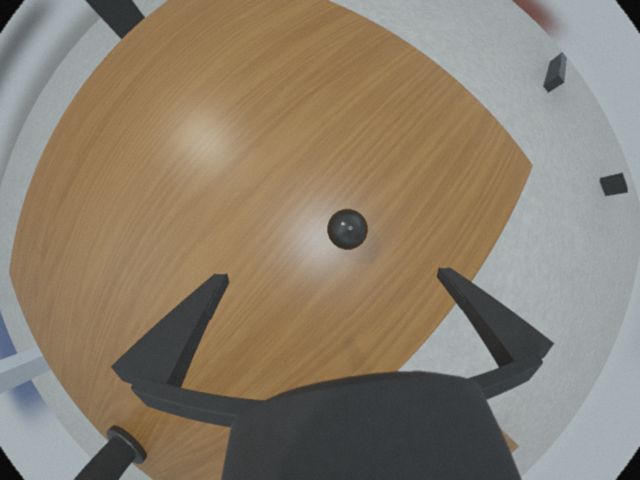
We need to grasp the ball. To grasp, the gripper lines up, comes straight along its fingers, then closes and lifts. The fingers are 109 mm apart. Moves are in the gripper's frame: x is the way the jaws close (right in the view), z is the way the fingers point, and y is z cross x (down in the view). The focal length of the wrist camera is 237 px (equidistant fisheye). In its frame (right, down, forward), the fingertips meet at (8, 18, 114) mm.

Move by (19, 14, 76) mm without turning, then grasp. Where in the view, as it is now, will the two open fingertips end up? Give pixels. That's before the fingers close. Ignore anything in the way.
(283, 240) and (413, 237)

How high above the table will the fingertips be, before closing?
40 mm

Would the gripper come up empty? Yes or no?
Yes

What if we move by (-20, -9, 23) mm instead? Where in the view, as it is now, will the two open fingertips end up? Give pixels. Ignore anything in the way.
(207, 243) and (393, 239)

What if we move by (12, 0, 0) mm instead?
(251, 278) and (455, 270)

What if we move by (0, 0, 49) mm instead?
(250, 238) and (406, 235)

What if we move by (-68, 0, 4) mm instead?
(136, 270) and (308, 273)
